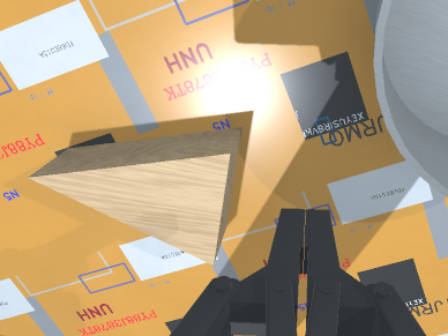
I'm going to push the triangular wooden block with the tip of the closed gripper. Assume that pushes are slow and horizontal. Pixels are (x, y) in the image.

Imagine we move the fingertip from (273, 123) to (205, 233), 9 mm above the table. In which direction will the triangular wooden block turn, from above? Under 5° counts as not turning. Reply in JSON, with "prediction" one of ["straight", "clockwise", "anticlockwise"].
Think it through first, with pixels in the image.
In the image, it goes mostly down.
The center of mass is at (169, 184). Projected to the push's height, it's at (175, 176).
The push's line passes right of the center of mass.
Pushing down, right of the center of mass, turns it clockwise.
Answer: {"prediction": "clockwise"}
